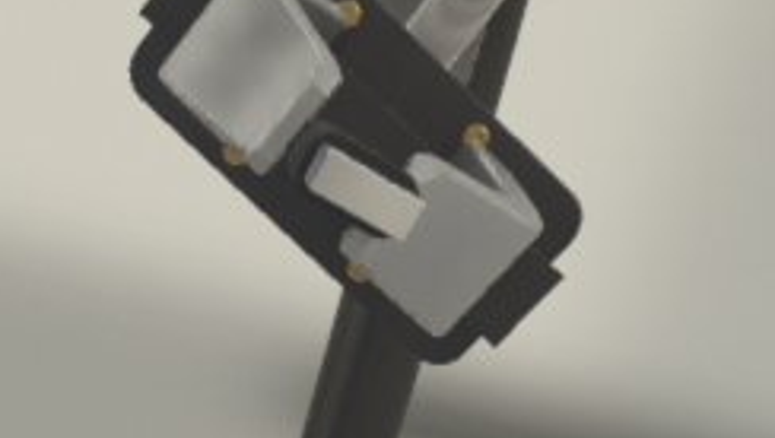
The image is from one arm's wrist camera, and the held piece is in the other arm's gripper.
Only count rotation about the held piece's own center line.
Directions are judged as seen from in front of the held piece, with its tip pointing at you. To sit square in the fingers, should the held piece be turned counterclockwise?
no

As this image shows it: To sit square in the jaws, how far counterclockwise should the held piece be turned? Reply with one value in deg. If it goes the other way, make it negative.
-12

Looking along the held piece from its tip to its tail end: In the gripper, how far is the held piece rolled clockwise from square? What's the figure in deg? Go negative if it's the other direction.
-12

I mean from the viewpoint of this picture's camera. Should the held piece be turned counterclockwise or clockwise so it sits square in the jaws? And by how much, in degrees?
clockwise, 12 degrees
